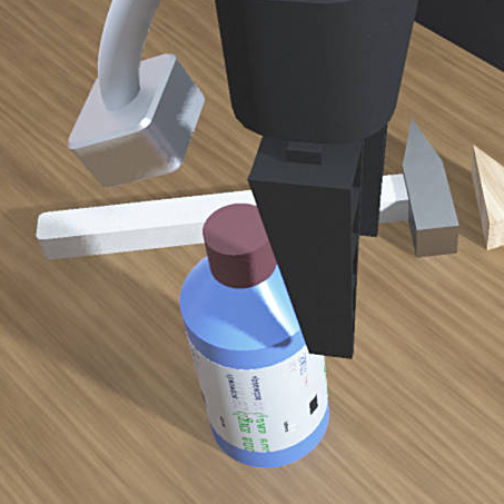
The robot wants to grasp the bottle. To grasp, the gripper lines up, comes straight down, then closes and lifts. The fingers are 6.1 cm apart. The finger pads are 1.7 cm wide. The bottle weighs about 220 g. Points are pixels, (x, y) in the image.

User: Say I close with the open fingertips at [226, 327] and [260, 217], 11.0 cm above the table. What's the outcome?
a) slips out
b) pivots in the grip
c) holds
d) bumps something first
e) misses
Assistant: c
